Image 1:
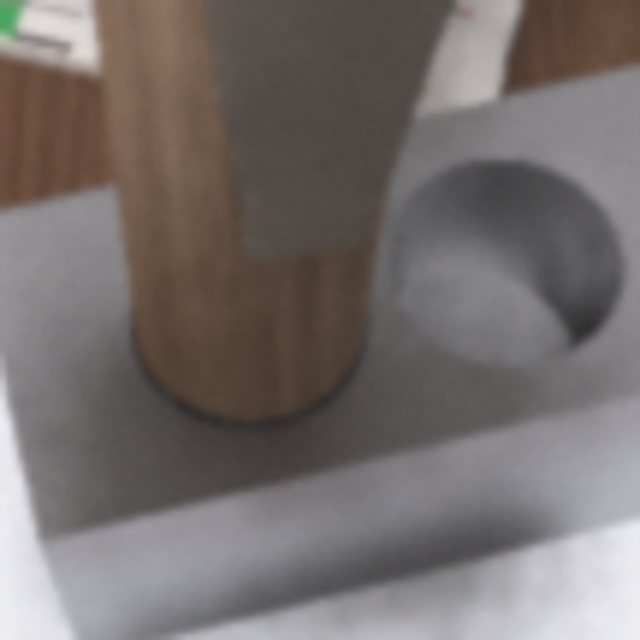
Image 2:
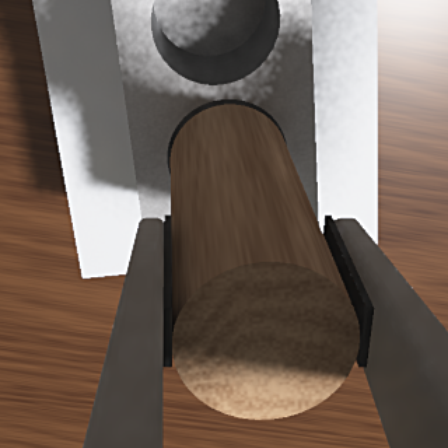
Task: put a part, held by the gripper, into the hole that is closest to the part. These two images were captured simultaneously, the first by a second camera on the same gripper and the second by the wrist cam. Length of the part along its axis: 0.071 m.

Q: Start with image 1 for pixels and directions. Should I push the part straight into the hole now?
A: Yes. It's lined up and straight, so guide it straight in.
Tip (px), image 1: (249, 312)
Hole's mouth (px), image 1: (249, 320)
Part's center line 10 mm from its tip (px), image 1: (250, 268)
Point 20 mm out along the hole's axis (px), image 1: (250, 227)
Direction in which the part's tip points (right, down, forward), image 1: [0.01, 0.37, 0.93]
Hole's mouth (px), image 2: (227, 157)
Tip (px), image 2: (228, 160)
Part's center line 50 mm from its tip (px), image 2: (250, 271)
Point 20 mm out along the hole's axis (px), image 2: (234, 192)
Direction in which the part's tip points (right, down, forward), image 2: [0.00, -0.41, 0.91]
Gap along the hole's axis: 2.1 mm
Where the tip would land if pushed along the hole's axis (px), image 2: (227, 157)
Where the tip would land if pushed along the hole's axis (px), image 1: (249, 321)
